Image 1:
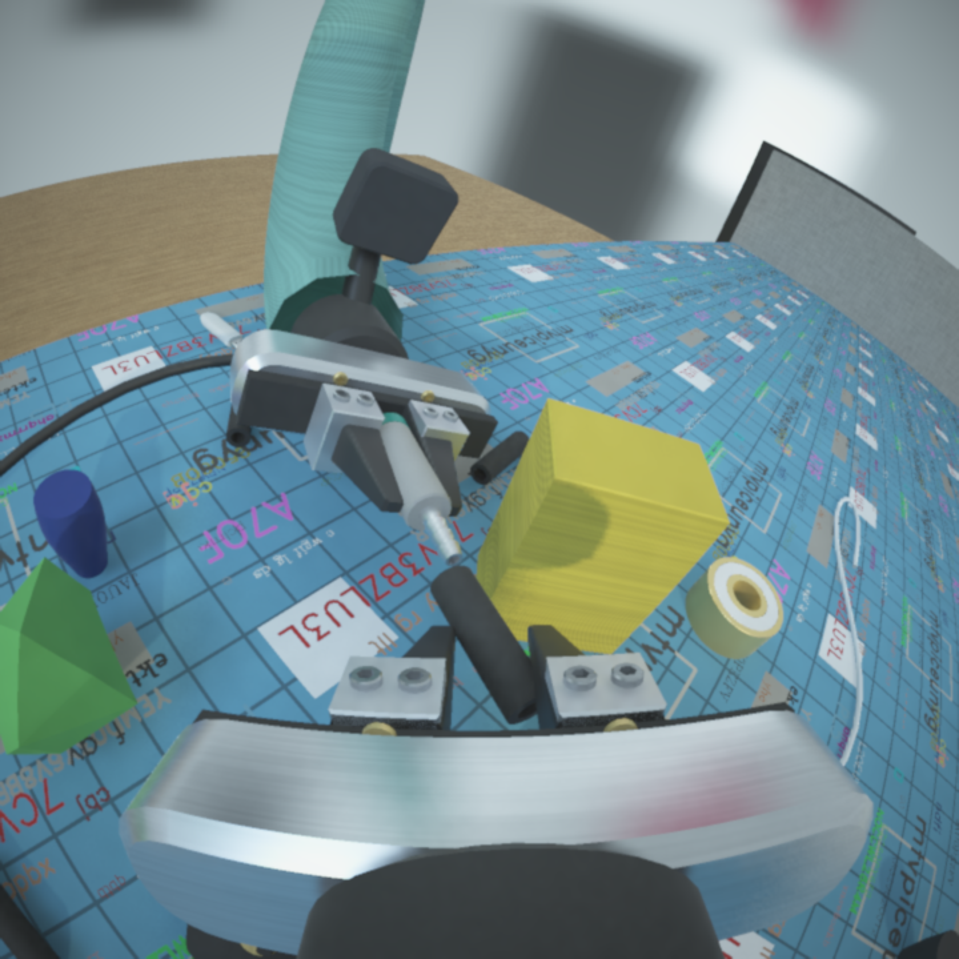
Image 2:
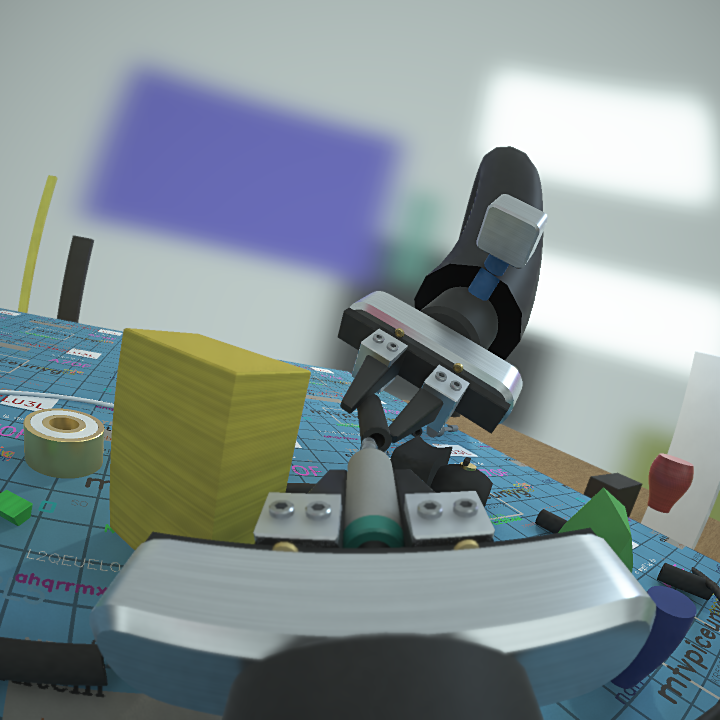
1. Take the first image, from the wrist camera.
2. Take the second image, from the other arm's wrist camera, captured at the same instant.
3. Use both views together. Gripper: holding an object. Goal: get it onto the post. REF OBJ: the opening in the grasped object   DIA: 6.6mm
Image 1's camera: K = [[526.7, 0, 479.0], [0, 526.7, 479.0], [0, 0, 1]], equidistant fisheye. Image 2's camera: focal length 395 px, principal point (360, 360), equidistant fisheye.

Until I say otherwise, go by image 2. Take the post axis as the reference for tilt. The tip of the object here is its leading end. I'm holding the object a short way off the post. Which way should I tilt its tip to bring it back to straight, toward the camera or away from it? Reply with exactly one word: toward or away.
toward
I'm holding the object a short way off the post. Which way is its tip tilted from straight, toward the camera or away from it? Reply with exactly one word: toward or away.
away
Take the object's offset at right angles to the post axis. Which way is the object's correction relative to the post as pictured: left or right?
Left
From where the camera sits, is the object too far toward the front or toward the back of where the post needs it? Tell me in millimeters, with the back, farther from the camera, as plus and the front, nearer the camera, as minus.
+1.8 mm
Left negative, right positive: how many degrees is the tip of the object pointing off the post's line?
2.7°
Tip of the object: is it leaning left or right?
Right.
